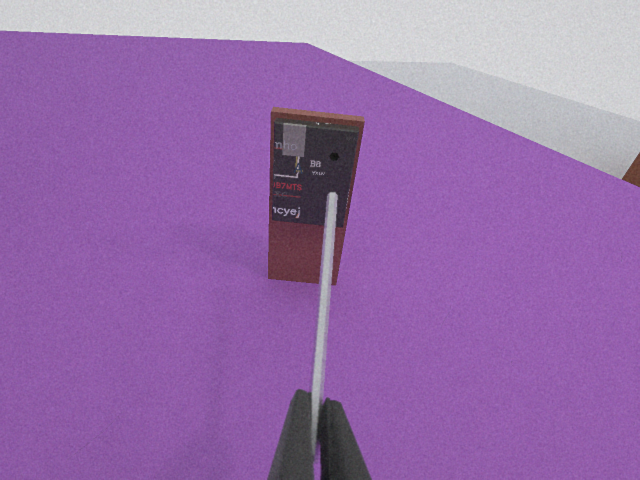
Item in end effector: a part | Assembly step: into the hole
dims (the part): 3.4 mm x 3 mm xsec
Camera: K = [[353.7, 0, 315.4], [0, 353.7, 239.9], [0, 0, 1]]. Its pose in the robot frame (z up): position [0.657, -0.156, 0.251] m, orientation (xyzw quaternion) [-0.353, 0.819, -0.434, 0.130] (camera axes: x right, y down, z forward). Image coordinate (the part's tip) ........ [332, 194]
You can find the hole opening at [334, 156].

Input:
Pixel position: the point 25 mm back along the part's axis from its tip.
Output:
[327, 258]
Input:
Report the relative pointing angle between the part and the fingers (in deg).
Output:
37
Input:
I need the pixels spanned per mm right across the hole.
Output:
2.6
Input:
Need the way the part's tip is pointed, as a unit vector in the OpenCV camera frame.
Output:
[0.09, -0.82, 0.56]
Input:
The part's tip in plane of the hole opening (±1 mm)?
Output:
no
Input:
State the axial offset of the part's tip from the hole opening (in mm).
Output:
25.2
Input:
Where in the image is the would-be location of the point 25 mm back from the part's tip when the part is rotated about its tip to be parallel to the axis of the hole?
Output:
[331, 238]
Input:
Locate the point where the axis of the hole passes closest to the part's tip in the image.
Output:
[334, 187]
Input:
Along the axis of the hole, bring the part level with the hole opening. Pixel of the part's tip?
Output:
[332, 163]
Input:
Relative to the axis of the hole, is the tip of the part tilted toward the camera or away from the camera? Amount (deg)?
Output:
19° toward
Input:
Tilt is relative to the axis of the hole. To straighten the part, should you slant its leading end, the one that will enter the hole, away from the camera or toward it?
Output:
away
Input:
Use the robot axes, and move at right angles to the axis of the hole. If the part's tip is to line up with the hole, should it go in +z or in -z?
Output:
+z
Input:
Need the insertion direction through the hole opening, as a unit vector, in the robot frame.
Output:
[0.66, -0.75, 0.00]
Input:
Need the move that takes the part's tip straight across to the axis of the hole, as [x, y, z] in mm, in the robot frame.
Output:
[-0.1, -0.1, 3.0]
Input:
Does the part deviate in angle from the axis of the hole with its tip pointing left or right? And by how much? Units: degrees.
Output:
3° right
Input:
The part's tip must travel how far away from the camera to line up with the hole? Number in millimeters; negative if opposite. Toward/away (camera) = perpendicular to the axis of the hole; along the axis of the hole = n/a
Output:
-2.9
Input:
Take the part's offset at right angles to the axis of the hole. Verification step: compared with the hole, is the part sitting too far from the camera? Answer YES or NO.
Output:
YES
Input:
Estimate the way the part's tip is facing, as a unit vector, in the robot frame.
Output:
[0.61, -0.72, 0.33]
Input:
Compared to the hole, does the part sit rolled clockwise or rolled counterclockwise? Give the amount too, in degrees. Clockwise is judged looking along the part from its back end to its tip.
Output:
Can't tell exactly from this view: somewhere between 4° clockwise and 25° counterclockwise. I'd look again from closer, or from another side.
